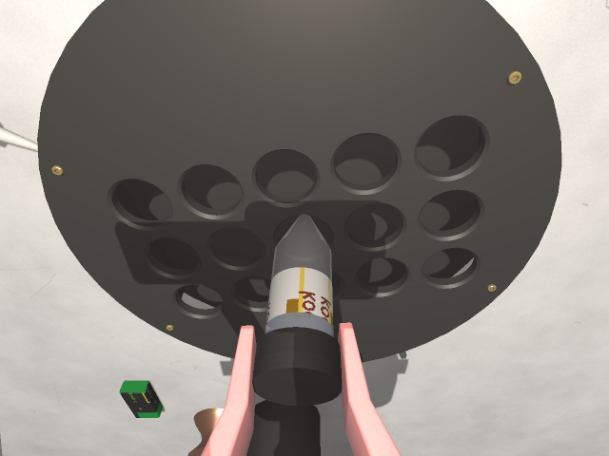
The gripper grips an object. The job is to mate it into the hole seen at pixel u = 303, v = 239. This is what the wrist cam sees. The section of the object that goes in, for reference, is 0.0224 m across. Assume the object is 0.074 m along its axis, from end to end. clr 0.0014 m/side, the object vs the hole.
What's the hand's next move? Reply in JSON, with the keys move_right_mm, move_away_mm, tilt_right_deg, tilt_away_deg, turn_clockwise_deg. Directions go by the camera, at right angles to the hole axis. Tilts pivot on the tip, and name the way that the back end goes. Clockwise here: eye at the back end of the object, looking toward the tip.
{"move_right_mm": 0.0, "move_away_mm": 13.1, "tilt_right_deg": 0, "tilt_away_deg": -6, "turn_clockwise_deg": 0}
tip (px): [304, 218]
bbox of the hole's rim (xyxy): [276, 217, 331, 259]
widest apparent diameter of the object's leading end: 13 px
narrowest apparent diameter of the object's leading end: 9 px
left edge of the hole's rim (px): [276, 238]
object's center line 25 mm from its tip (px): [302, 263]
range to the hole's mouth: 17.8 cm
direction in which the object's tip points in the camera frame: [0.03, -0.70, 0.71]
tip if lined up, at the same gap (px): [303, 241]
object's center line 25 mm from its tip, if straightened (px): [302, 259]
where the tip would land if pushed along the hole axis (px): [304, 216]
